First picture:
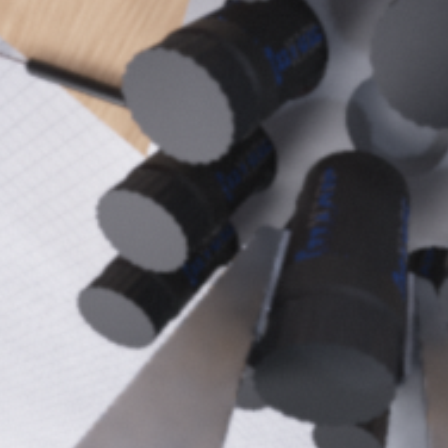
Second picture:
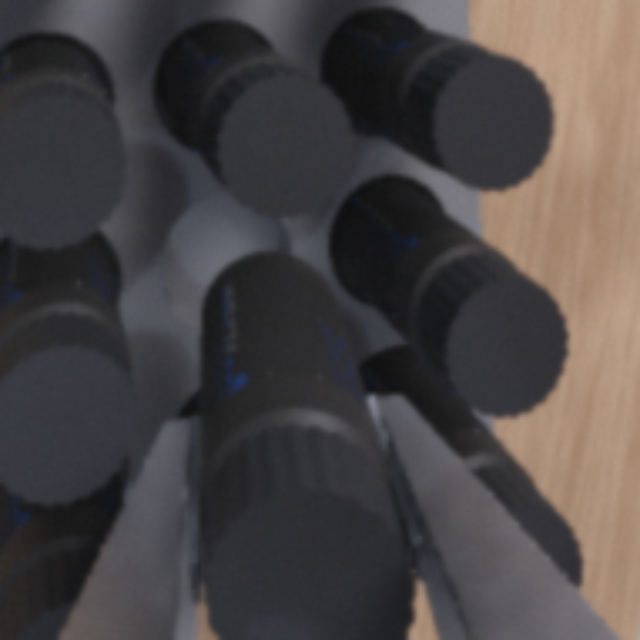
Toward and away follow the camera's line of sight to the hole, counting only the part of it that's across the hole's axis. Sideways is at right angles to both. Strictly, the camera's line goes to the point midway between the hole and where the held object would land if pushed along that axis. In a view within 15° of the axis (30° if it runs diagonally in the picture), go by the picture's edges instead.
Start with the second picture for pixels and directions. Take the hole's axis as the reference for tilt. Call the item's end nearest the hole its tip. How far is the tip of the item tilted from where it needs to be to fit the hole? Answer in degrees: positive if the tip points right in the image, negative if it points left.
+13°
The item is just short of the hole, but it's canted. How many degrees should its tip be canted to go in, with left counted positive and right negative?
+13°
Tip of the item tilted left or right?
Right
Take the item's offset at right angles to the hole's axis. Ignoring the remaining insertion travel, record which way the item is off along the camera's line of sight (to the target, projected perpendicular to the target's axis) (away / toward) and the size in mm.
Toward, 3.9 mm
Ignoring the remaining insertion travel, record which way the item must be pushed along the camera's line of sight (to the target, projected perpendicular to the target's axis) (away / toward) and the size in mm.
Away, 3.9 mm
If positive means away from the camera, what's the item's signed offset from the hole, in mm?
-3.9 mm
